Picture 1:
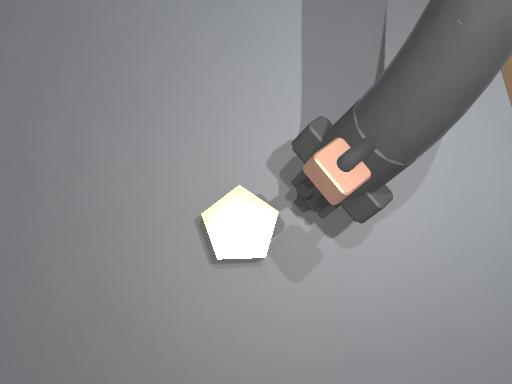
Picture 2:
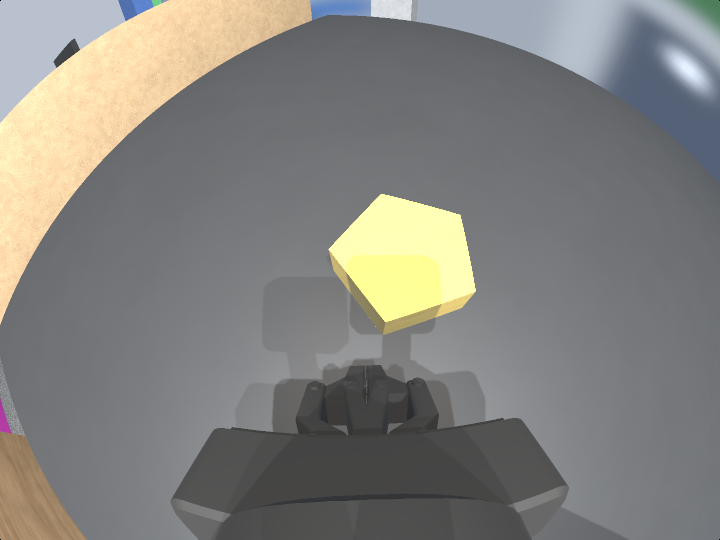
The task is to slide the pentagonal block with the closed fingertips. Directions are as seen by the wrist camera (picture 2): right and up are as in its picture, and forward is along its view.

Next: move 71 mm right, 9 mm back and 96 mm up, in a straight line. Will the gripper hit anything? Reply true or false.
false

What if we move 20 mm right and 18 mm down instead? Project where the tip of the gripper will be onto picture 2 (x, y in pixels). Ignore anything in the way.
[404, 410]
